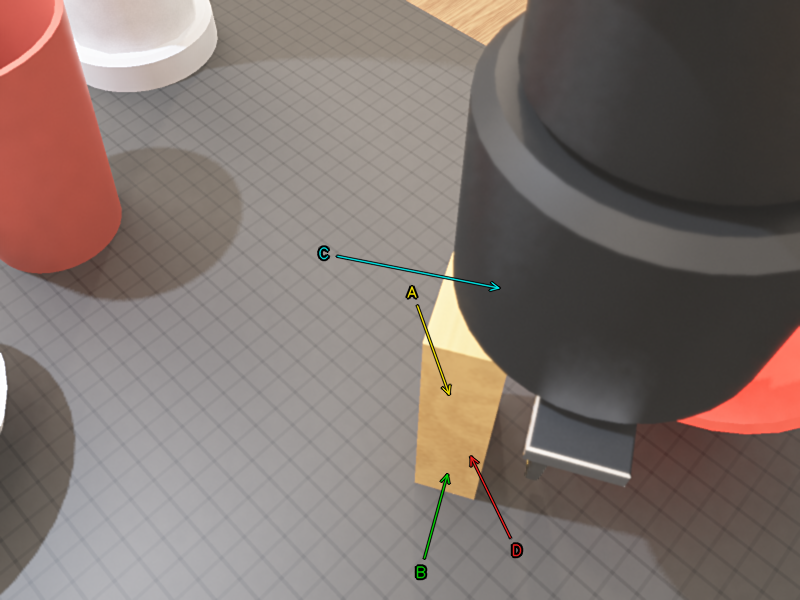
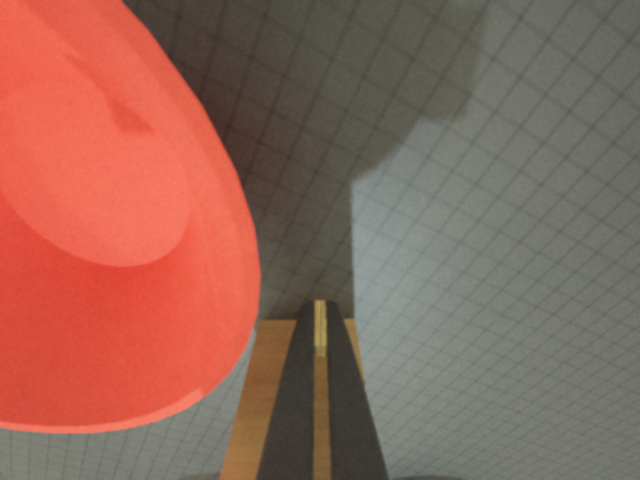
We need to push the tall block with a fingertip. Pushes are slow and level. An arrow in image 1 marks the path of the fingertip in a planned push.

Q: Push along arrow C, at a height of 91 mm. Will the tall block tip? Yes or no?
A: Yes

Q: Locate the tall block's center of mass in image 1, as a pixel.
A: (468, 378)
